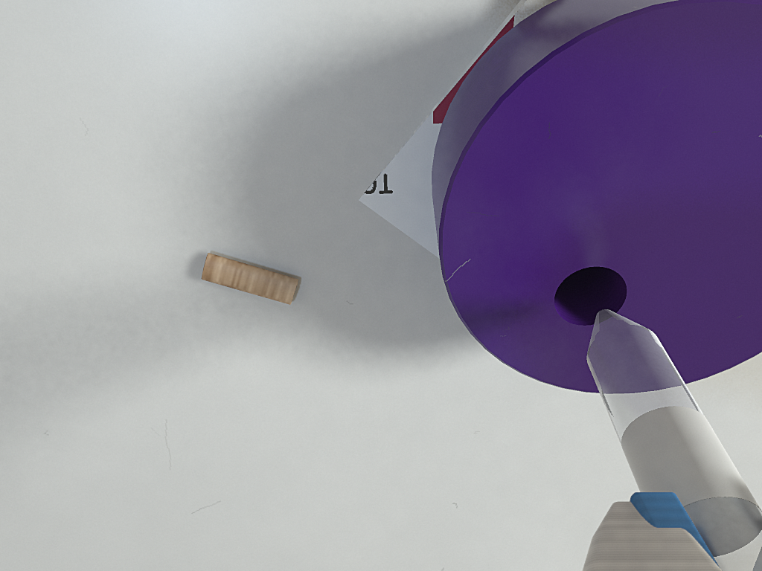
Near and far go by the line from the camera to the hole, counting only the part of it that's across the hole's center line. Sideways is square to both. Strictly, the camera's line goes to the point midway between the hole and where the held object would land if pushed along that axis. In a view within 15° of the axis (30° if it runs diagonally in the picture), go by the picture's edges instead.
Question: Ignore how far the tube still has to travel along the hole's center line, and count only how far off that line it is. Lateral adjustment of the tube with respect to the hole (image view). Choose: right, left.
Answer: Left
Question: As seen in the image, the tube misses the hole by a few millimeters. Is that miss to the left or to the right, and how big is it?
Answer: To the right, 0.8 mm
